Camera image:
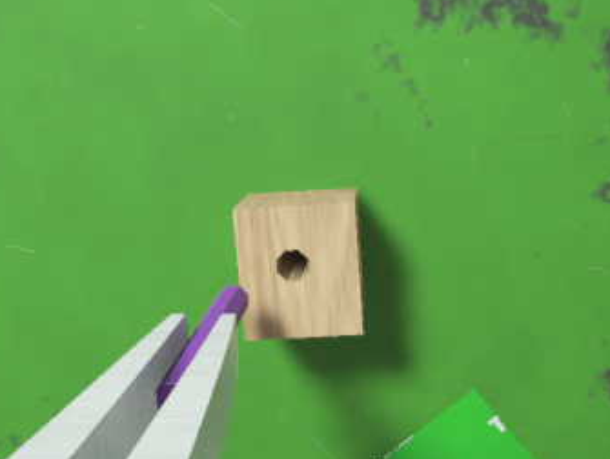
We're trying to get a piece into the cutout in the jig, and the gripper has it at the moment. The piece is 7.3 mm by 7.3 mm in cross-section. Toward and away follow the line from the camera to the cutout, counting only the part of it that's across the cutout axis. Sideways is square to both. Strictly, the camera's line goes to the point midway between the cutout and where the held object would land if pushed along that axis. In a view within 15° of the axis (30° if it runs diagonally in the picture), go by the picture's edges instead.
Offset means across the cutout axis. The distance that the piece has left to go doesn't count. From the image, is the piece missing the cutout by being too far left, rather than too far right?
Yes
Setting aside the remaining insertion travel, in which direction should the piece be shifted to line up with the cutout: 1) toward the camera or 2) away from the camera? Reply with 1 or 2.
1
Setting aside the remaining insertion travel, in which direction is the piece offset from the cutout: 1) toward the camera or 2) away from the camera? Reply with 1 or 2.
2
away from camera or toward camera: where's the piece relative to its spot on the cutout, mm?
away from camera, 11.7 mm
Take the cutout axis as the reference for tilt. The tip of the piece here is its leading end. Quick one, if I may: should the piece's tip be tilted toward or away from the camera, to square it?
Away
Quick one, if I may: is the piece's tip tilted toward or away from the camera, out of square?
Toward
